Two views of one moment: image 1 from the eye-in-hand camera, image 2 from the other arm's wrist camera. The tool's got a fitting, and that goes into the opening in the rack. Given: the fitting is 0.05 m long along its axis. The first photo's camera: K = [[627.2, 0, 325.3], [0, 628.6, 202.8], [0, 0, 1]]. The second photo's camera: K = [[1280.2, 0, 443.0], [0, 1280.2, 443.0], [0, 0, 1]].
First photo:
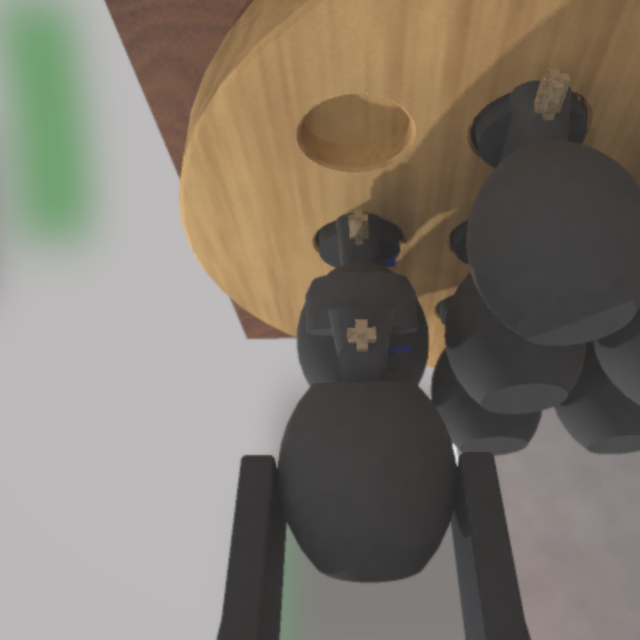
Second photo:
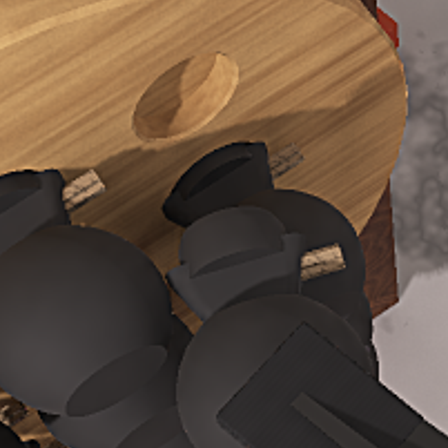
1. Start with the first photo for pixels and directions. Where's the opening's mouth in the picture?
[355, 136]
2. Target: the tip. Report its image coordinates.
[359, 280]
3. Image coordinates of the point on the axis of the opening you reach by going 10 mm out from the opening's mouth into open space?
[357, 173]
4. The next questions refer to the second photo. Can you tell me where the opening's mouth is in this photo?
[186, 99]
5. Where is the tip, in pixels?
[228, 230]
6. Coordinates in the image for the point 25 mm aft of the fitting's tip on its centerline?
[262, 343]
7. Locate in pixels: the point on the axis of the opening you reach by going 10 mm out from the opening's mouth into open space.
[213, 134]
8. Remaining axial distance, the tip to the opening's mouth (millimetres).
30 mm
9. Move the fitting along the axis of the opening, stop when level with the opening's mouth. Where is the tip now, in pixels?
[148, 122]
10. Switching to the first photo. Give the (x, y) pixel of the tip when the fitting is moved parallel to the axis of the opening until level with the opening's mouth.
[355, 162]
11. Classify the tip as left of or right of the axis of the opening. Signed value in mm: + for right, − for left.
0
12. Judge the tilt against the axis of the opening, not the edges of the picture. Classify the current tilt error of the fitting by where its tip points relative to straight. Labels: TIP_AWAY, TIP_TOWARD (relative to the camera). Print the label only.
TIP_TOWARD
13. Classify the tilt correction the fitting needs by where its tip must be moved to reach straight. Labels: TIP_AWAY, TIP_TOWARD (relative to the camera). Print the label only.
TIP_AWAY
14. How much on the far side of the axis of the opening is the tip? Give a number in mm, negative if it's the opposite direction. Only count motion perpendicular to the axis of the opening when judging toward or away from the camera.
9
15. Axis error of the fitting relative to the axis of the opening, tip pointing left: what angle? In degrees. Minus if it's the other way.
0
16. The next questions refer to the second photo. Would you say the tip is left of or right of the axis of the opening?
left
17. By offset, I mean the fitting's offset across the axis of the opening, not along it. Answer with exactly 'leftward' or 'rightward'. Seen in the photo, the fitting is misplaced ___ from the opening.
leftward
